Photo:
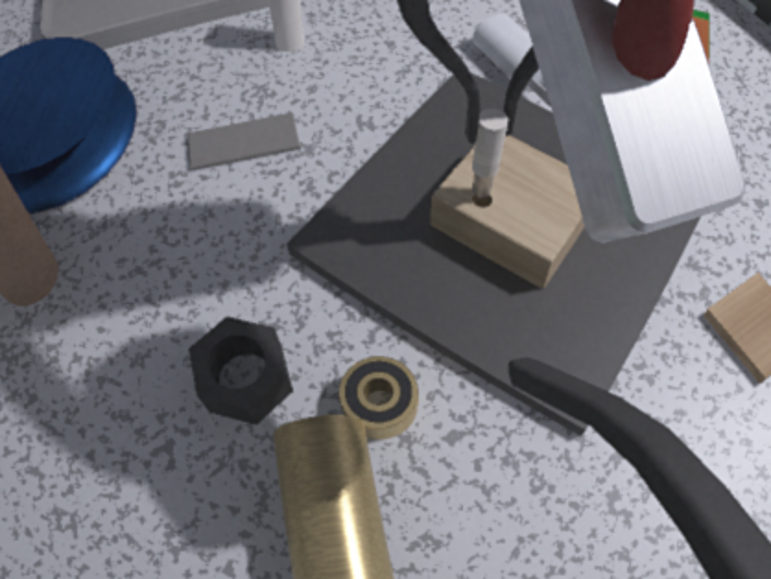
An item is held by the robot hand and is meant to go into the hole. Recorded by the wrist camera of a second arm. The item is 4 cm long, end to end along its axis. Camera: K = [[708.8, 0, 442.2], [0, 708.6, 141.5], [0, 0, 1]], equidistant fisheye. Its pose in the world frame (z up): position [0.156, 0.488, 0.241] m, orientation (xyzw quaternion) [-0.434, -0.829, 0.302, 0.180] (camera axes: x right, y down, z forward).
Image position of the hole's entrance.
(482, 199)

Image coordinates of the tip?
(481, 192)

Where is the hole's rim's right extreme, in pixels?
(492, 201)

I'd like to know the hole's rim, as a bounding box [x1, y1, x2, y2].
[472, 191, 492, 207]

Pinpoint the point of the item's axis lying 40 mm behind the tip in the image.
(493, 119)

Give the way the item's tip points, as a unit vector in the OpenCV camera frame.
[-0.06, 0.66, 0.75]

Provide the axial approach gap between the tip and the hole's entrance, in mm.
1.4 mm

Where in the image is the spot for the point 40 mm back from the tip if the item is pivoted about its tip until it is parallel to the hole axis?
(490, 119)

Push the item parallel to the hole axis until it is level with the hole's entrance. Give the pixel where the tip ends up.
(480, 194)

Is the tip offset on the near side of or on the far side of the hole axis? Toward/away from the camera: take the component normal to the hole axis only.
far side

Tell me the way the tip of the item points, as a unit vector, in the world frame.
[0.02, -0.02, -1.00]

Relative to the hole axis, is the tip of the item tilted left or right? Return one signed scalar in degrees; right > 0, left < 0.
-1

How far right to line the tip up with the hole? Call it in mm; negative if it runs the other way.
+0.9

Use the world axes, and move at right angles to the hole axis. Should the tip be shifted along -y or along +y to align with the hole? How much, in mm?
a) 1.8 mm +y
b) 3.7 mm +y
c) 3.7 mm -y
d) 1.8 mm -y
a

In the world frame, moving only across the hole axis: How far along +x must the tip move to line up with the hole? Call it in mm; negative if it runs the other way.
+1.6
